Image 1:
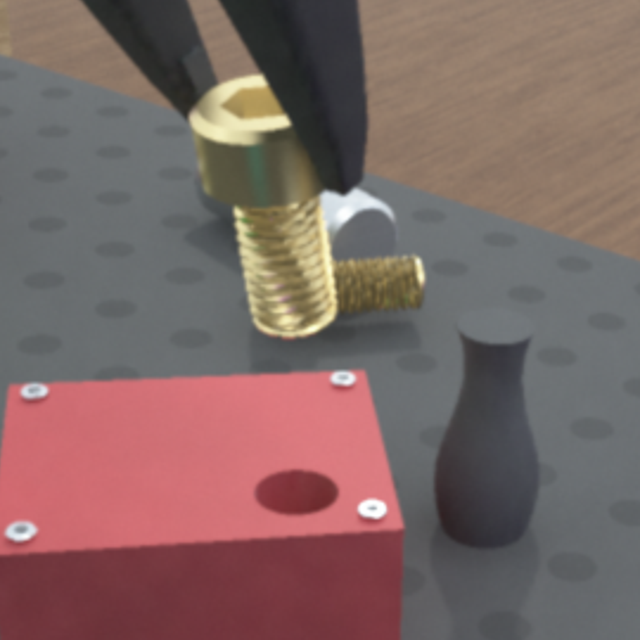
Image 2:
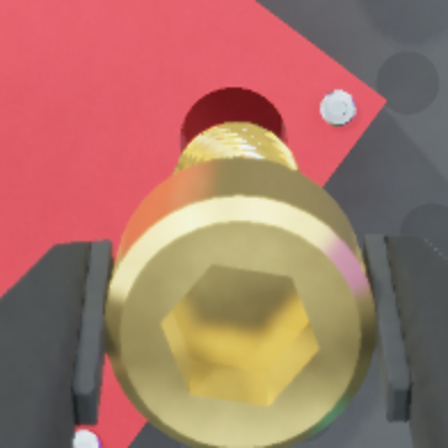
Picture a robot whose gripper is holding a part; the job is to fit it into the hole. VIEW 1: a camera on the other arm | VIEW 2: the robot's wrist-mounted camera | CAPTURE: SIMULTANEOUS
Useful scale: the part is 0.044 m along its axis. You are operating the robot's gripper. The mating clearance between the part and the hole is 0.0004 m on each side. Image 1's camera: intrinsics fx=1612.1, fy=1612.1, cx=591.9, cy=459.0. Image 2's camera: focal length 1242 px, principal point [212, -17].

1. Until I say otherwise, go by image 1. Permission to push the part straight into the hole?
Not yet. Swing the part's back end 7 deg right and 6 deg to the far side, pivoting on its leading end. Then slide it straight in.
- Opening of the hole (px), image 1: [296, 492]
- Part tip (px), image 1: [295, 315]
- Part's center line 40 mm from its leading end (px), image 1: [264, 121]
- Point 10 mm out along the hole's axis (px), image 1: [296, 449]
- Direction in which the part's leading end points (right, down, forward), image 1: [0.02, 0.78, 0.62]
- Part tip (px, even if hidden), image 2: [236, 181]
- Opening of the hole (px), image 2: [233, 141]
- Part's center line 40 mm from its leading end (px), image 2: [239, 318]
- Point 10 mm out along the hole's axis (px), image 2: [234, 150]
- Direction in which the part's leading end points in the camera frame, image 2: [0.01, -0.16, 0.99]
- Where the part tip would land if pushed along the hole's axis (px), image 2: [233, 140]
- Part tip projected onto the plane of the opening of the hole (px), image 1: [297, 491]
